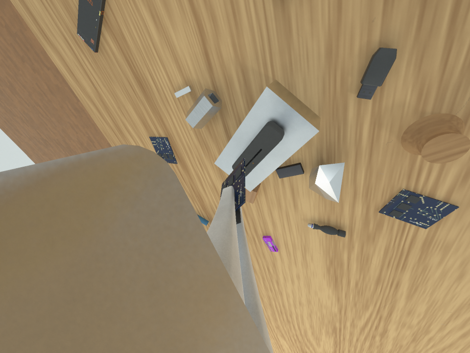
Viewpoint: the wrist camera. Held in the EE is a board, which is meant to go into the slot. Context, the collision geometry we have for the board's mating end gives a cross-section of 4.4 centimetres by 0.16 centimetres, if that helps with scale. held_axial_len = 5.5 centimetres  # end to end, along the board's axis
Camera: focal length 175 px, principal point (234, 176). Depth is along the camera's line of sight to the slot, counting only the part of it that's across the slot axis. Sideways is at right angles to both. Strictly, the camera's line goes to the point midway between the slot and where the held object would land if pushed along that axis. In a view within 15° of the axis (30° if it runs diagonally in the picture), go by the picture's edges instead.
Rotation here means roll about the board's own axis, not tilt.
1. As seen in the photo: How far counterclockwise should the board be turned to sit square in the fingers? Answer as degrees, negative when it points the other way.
-33
